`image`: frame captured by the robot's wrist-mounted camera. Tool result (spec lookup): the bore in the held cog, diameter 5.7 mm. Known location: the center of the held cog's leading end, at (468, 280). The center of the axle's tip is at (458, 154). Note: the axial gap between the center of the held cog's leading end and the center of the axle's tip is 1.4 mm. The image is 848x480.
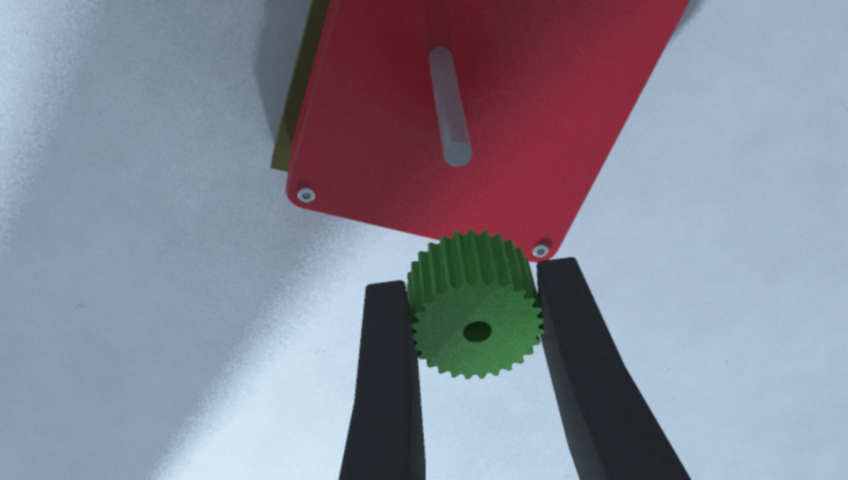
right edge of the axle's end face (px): (472, 151)
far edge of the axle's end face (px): (460, 166)
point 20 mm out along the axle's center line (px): (469, 214)
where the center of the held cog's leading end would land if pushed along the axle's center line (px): (468, 275)
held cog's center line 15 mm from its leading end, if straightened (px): (476, 328)
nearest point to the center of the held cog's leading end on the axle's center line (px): (458, 158)
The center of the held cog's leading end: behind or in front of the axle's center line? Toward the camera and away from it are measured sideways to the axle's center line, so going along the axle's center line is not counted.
behind
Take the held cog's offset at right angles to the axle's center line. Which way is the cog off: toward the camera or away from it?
Away from the camera, 29.6 mm.
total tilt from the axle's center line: 0°
